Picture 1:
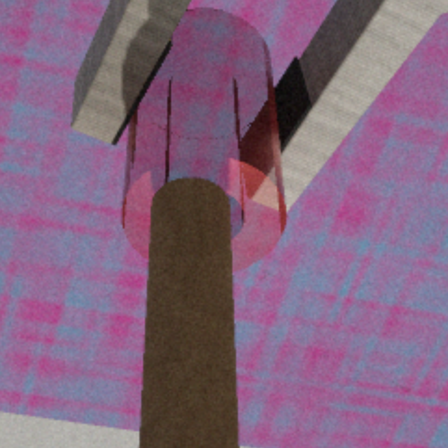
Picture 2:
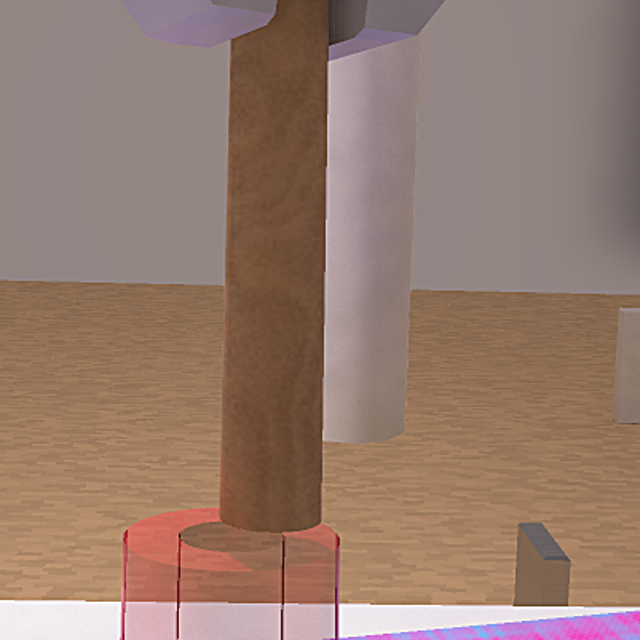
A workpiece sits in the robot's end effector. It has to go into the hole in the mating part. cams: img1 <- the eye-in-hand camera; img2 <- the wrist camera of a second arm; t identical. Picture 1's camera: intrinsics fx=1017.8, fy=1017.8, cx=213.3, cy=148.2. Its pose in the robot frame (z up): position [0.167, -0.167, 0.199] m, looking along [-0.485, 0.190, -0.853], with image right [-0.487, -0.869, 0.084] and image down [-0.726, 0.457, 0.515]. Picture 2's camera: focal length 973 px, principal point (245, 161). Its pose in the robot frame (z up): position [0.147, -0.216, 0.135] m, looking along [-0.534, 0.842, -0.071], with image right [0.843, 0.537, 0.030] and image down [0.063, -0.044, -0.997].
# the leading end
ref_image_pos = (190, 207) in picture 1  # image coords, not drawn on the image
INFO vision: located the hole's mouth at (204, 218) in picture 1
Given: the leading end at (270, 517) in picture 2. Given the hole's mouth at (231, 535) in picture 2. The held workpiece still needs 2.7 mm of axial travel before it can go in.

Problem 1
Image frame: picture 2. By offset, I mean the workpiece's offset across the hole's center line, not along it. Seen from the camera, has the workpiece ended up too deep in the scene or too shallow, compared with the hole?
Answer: Too shallow

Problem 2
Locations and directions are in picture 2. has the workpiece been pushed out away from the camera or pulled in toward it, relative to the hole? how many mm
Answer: pulled in toward the camera, 3.1 mm
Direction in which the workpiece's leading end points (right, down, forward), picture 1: [-0.01, -0.63, 0.77]

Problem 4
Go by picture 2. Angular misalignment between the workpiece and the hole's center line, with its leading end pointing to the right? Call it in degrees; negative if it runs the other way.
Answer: 0

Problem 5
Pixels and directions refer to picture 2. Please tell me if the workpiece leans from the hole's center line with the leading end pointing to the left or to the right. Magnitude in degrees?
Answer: 0°
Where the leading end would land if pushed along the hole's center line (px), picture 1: (190, 192)

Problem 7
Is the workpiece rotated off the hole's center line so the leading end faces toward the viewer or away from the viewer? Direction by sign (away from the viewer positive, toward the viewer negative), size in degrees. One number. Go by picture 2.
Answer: 0
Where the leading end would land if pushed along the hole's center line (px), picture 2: (269, 546)
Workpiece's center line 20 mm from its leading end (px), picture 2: (274, 307)
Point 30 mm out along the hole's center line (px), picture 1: (206, 412)

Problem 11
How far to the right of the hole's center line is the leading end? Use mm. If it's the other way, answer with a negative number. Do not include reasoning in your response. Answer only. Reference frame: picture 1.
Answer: -1.7

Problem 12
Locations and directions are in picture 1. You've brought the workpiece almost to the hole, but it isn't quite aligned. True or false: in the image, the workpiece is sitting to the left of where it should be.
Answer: True
